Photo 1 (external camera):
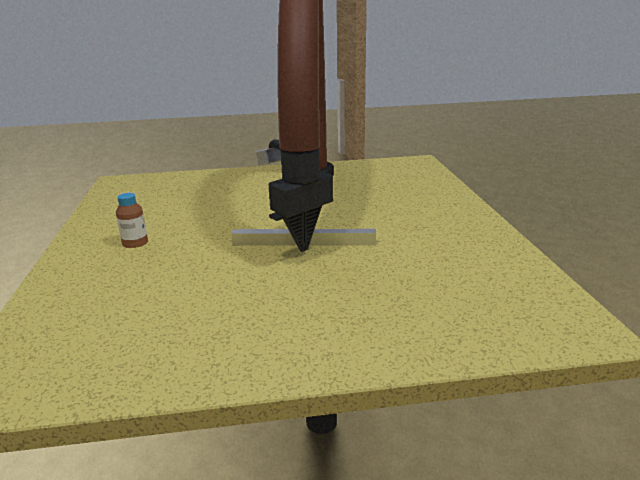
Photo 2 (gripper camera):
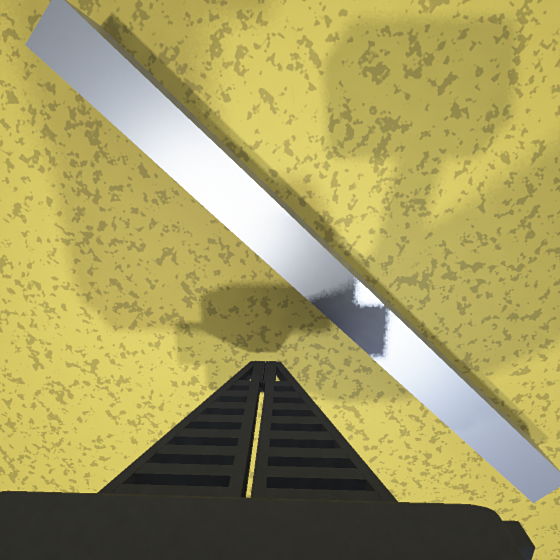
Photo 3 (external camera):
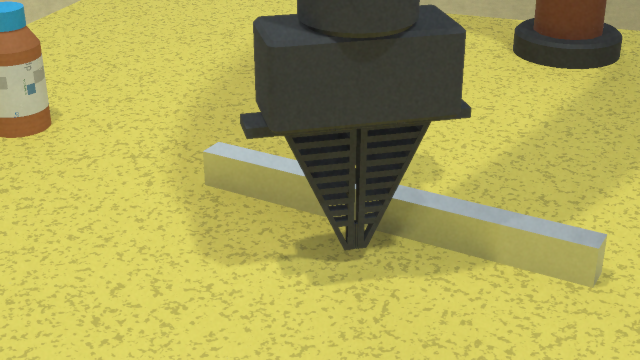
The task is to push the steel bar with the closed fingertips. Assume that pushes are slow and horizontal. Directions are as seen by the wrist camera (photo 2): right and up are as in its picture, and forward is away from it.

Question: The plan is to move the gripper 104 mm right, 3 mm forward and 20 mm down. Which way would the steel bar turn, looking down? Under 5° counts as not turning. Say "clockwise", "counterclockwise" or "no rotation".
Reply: counterclockwise

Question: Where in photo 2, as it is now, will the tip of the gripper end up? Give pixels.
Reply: (515, 412)

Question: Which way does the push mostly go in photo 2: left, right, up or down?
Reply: right

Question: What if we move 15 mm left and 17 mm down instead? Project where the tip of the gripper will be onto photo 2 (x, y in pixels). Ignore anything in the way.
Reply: (230, 407)

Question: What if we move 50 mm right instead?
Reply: (388, 365)

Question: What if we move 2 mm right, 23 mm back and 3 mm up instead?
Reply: (269, 372)

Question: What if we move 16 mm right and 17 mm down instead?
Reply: (305, 406)
